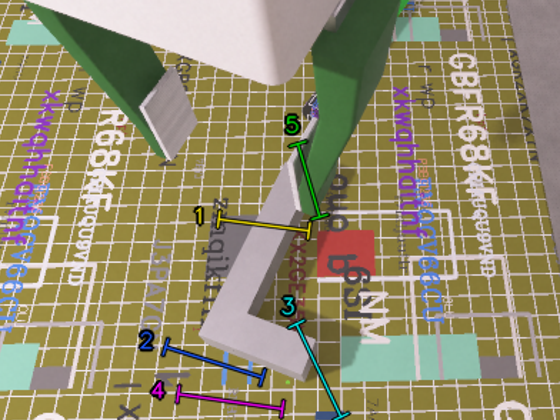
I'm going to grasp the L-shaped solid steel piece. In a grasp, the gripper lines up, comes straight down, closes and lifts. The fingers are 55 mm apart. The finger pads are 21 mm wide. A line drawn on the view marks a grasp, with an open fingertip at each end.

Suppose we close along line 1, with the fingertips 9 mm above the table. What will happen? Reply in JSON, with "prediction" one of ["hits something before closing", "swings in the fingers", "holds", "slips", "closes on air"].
{"prediction": "holds"}
